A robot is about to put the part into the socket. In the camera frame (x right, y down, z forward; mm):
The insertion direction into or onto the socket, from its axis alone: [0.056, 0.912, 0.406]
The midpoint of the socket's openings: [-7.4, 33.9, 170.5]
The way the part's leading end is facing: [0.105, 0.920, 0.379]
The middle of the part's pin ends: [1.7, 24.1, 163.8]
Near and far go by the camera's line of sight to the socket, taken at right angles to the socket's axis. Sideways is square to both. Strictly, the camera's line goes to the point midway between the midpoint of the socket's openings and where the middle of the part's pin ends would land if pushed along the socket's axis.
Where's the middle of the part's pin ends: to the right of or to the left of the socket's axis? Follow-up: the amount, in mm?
Right, 10 mm
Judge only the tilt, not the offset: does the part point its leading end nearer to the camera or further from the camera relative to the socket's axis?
Nearer
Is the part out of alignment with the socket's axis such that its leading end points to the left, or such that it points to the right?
Right
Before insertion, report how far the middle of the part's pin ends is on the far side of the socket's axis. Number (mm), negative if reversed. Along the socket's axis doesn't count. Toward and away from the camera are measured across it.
-3
